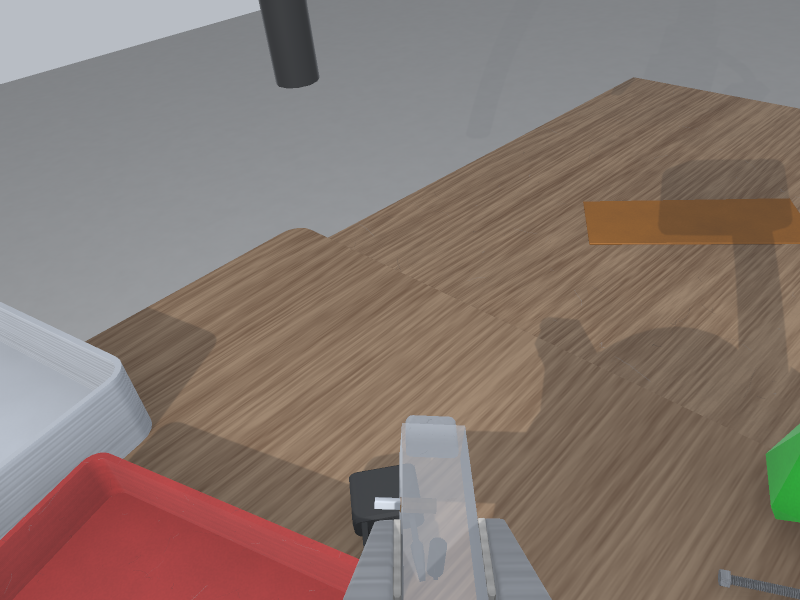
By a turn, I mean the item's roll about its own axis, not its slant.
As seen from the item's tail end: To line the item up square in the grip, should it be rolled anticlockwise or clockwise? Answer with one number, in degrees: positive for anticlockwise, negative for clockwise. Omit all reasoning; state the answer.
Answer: +5
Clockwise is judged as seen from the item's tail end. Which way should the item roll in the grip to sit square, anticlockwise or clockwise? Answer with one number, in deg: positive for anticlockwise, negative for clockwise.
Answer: +5
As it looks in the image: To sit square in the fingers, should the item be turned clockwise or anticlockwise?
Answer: anticlockwise
